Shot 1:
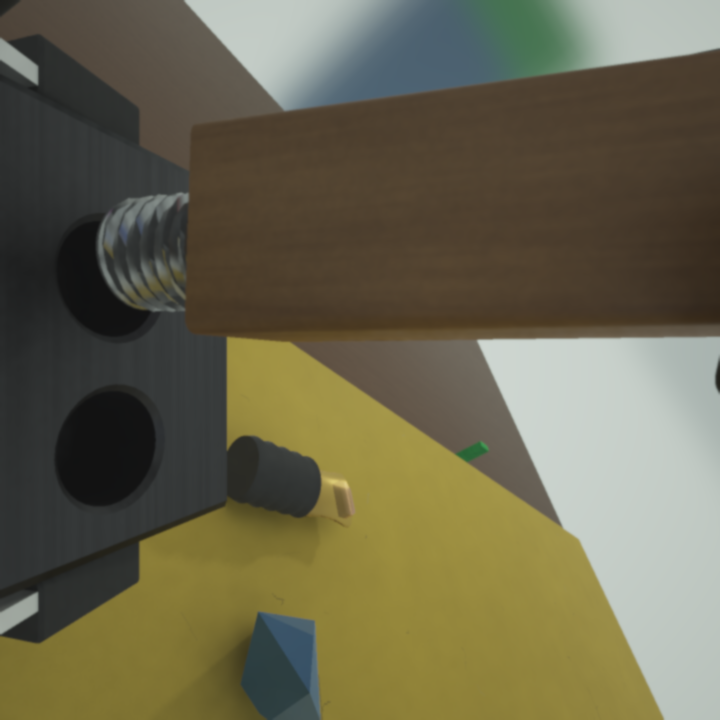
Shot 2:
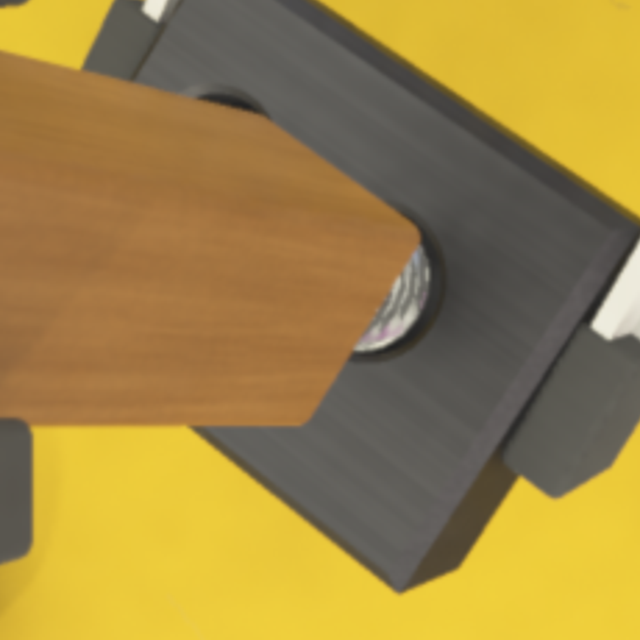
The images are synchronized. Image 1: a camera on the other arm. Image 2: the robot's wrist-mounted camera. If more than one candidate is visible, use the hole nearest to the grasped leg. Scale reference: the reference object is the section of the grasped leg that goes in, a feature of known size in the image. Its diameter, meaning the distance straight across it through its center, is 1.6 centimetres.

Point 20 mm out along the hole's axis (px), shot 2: (285, 269)
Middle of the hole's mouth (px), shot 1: (116, 279)
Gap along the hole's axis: 7 mm
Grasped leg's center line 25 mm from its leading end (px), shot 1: (290, 246)

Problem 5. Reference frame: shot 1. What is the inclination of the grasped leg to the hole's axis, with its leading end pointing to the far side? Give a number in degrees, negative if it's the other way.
-1
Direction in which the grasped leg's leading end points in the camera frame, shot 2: [0.28, 0.07, 0.96]

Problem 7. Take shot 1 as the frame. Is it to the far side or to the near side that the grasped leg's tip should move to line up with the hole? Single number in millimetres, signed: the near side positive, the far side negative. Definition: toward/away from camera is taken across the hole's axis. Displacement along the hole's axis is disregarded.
-1

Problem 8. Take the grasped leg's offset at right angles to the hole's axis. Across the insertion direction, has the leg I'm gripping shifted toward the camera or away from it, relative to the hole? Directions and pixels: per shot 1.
It has shifted toward the camera.
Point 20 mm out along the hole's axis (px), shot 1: (220, 268)
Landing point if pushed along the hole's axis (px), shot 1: (108, 260)
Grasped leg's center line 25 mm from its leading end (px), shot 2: (242, 263)
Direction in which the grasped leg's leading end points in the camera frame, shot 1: [-0.92, -0.04, 0.39]
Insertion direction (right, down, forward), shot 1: [-0.91, 0.00, 0.41]
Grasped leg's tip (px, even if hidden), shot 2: (367, 279)
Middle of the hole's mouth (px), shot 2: (368, 280)
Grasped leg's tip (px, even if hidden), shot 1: (140, 256)

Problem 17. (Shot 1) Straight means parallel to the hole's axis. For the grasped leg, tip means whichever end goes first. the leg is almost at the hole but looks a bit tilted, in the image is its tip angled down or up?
its tip is angled up.

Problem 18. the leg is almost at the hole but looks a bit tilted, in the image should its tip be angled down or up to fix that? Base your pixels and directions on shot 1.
its tip should be angled down.
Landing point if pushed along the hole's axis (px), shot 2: (391, 282)
